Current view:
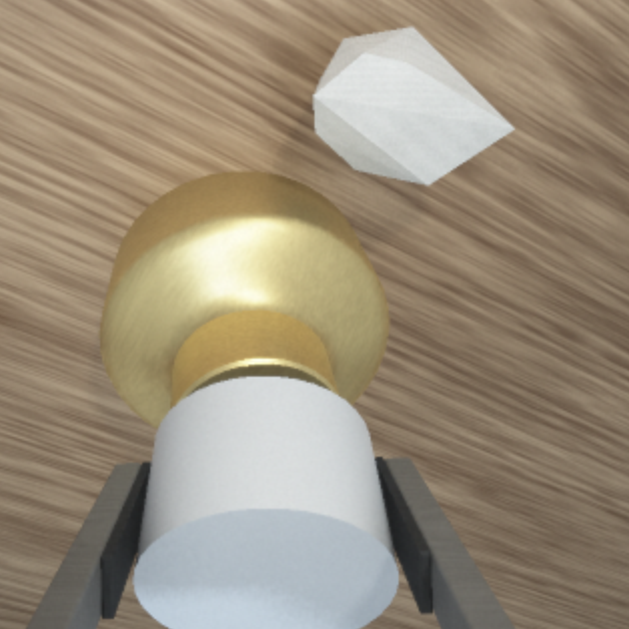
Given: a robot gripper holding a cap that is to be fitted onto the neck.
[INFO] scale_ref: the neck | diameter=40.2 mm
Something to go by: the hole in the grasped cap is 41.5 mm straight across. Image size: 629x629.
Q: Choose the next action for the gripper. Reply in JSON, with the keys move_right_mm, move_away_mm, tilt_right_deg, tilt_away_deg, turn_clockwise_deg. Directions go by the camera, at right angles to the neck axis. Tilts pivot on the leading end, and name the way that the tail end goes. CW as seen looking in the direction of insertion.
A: {"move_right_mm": -0.3, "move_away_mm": 3.0, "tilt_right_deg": 5, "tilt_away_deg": -5, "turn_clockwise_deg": 0}

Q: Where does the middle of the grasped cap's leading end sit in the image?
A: (262, 451)

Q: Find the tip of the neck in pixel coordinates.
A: (258, 430)

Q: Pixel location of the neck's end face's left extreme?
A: (174, 442)

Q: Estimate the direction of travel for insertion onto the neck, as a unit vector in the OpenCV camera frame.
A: [-0.08, -0.42, 0.90]

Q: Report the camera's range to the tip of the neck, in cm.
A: 14.4 cm

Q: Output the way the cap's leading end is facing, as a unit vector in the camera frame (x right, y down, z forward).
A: [0.00, -0.50, 0.86]

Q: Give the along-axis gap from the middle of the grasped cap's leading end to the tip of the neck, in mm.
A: 9 mm

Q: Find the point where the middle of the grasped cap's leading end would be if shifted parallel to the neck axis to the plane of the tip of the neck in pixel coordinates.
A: (258, 420)
